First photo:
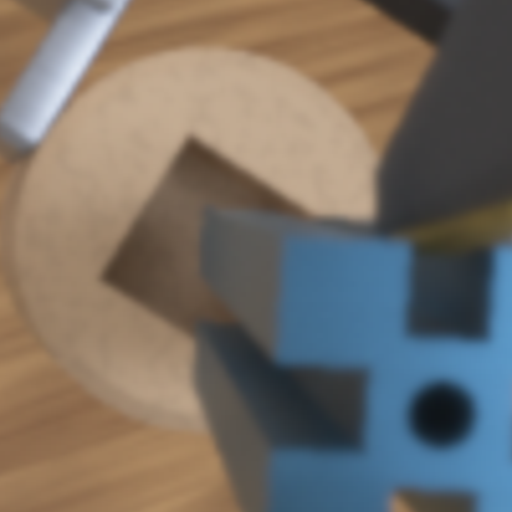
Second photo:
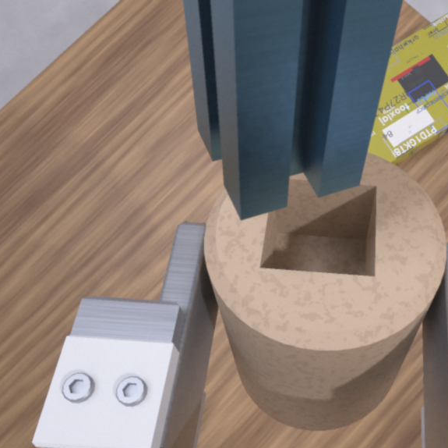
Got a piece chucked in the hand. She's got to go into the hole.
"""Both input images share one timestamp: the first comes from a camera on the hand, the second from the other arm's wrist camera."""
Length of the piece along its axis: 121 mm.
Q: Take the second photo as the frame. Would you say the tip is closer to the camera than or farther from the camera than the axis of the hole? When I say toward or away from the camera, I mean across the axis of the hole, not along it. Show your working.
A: Tip at (277, 157), hole at (321, 224)
Gap along the axis ≈ 16.2 mm
Pushed straight in, it lands at (280, 214)
Its miss has a component of 9.4 px farther from the camera
Scale that way ≈ 4.4 px/mm
Offset = 9.4 / 4.4 = 2.1 mm
Answer: farther

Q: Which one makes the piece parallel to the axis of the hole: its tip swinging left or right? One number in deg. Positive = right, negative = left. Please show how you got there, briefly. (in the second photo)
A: Tip at (277, 157)
20 mm back along its center line: (282, 51)
If it were straight, that would be at (272, 56)
The difference has a component of 10.2 px right
At about 7.61 px/mm, that's 10.2 / 7.61 = 1.3 mm
Its back end leans asin(1.3 / 20) = 4° that way, so its tip points left
Answer: 4

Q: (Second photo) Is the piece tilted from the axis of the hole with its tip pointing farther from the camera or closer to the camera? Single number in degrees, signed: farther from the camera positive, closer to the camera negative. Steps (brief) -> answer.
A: If it were straight, the piece would be seen about 41° from end-on
It's seen about 44° from end-on
Its back end leans 44 - 41 = 3° farther from the camera, so its tip points closer to the camera
Answer: -3

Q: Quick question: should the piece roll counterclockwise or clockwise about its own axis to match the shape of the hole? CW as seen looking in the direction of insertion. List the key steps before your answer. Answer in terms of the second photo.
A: Across its tip, its midline runs from (218, 173) to (332, 143)
Matched to the hole, that would run from (215, 150) to (338, 165)
So it's rolled about 29° counterclockwise
Answer: clockwise

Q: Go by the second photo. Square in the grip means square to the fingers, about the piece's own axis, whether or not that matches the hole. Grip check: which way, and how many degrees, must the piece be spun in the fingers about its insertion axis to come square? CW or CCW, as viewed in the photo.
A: CCW 3°

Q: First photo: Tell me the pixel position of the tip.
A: (285, 302)

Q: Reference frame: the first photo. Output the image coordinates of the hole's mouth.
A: (215, 252)

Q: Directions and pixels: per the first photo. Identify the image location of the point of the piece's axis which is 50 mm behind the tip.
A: (327, 332)

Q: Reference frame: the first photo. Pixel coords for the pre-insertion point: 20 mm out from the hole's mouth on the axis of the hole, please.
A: (239, 254)

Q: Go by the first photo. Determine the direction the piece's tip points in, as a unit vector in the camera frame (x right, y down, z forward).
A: [-0.04, -0.10, 0.99]

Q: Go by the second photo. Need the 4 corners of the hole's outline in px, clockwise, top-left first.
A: (273, 177), (376, 185), (374, 276), (259, 267)

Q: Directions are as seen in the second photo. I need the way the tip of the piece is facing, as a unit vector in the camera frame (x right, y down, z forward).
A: [-0.14, 0.59, 0.80]

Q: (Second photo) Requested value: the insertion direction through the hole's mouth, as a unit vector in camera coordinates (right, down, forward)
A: [-0.07, 0.54, 0.84]

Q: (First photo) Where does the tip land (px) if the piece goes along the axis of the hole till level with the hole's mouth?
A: (263, 297)

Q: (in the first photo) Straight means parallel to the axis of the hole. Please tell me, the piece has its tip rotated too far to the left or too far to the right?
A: Too far to the right.
